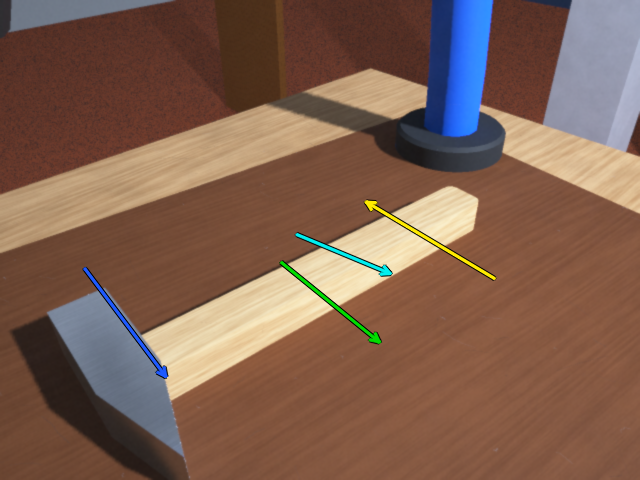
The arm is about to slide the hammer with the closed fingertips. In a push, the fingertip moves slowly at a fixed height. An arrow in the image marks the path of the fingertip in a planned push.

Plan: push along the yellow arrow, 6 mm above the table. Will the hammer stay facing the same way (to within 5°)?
No

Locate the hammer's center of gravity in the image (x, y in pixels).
(150, 359)
